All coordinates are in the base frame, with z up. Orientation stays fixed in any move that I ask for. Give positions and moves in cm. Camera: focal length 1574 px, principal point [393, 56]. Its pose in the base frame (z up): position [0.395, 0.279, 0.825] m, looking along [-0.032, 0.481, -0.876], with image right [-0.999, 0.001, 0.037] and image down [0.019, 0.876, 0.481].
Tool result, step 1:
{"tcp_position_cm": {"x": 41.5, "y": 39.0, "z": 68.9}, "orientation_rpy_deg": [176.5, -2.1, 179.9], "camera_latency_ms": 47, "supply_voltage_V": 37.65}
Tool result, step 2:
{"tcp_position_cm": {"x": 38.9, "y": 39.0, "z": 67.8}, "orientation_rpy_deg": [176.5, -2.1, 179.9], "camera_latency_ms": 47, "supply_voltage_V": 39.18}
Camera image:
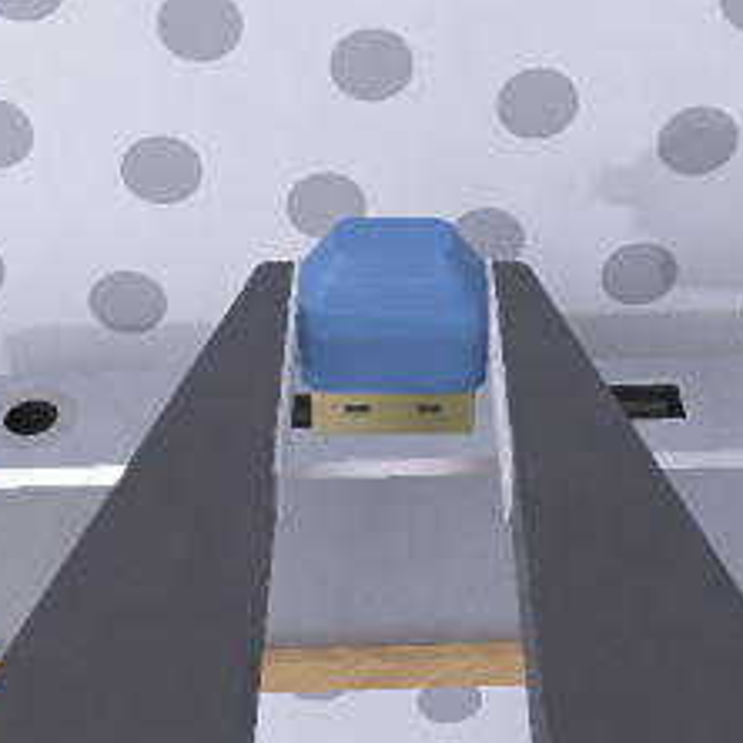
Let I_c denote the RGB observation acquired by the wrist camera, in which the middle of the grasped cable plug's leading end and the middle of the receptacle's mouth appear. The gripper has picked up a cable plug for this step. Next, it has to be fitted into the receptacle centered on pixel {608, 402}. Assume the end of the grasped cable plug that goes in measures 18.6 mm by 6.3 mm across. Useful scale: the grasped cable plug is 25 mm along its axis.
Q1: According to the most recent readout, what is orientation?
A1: [176.5, -2.1, 179.9]
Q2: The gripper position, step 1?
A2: {"x": 41.5, "y": 39.0, "z": 68.9}
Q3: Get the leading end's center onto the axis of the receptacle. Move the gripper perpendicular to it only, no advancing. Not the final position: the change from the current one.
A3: {"x": -2.8, "y": 0.0, "z": -1.3}
